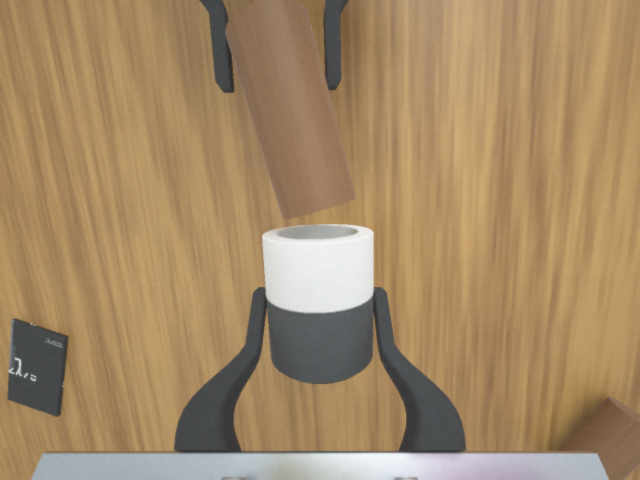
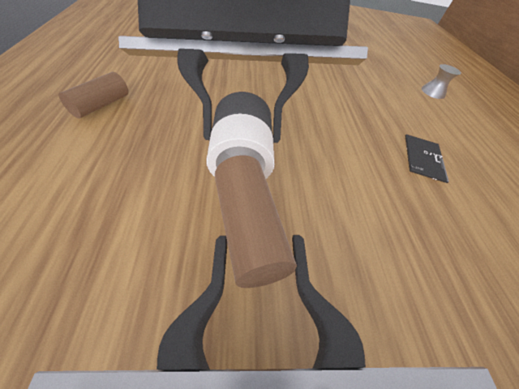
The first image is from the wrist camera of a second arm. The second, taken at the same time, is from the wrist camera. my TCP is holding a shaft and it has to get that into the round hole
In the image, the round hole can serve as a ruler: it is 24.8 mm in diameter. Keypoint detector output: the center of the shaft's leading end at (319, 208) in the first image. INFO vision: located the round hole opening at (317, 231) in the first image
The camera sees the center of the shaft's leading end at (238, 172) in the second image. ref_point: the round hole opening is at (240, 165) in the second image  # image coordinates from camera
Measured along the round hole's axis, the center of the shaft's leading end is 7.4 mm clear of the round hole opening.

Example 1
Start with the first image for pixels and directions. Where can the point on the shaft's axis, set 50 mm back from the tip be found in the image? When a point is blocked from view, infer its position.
(267, 26)
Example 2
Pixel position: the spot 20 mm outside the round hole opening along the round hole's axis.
(315, 164)
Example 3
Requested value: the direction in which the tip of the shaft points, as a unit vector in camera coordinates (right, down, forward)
[0.27, 0.95, 0.17]
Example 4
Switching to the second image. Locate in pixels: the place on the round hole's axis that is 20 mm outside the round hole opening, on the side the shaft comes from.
(238, 197)
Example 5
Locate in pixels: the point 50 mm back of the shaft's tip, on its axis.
(266, 275)
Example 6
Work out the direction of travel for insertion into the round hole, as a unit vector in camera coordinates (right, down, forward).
[-0.01, -0.79, 0.61]
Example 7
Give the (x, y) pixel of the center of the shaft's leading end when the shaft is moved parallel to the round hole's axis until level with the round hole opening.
(239, 161)
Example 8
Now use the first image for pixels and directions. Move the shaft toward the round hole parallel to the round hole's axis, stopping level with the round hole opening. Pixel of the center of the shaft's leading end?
(320, 233)
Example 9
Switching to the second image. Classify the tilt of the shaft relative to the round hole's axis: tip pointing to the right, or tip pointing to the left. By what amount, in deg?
left, 14.1 deg
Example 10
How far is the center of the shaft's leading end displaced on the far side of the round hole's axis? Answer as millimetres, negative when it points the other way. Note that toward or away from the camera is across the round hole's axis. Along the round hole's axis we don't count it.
-3
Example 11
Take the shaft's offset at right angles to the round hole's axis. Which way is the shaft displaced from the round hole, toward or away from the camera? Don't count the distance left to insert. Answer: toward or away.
toward
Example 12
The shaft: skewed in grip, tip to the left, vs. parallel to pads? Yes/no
yes
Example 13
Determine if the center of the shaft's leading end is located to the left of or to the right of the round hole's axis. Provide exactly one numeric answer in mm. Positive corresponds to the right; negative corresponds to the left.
-1
